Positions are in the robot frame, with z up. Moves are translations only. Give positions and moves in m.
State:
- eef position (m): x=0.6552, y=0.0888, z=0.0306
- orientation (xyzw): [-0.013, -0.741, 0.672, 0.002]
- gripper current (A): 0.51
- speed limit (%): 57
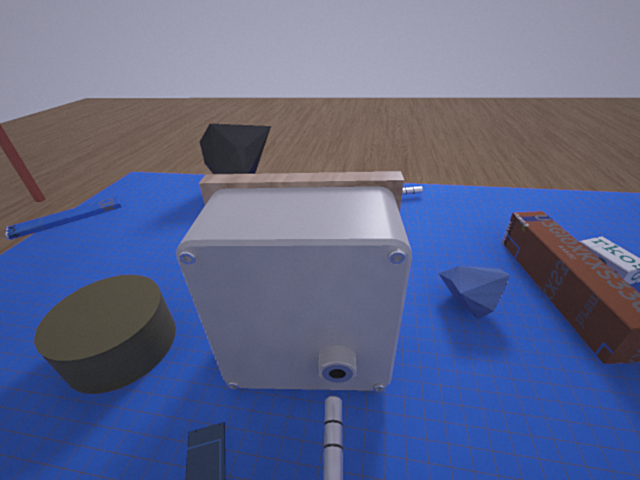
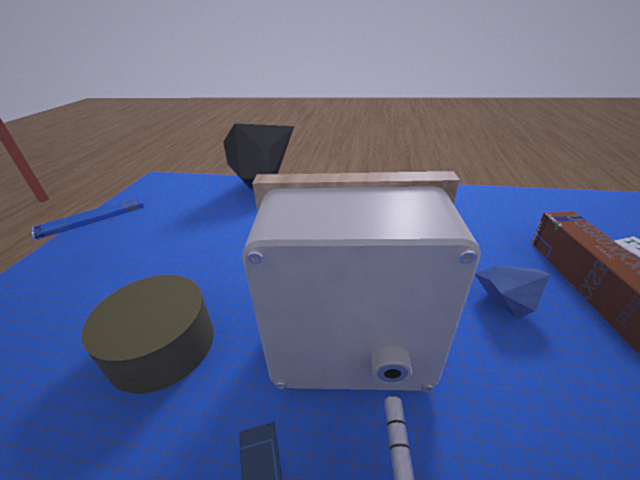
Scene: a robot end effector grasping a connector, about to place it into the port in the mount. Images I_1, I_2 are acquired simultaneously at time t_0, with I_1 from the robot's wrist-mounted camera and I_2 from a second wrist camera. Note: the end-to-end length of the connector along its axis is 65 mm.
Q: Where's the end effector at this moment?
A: x=0.6552, y=0.0888, z=0.0306
